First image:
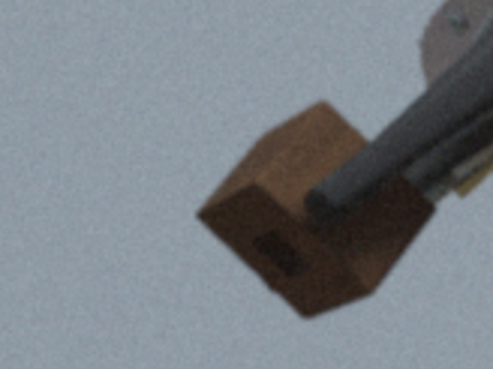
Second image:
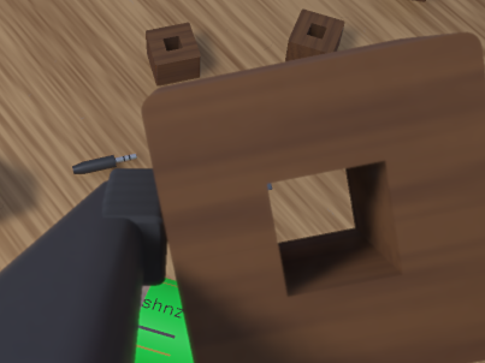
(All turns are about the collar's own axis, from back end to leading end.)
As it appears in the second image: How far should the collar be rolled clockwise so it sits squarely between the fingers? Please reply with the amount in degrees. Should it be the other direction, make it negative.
11.2
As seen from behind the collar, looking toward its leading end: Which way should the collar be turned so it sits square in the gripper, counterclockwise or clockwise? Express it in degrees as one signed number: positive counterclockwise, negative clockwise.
-11.2
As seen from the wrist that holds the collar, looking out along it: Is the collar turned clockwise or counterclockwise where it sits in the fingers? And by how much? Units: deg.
11.2° counterclockwise
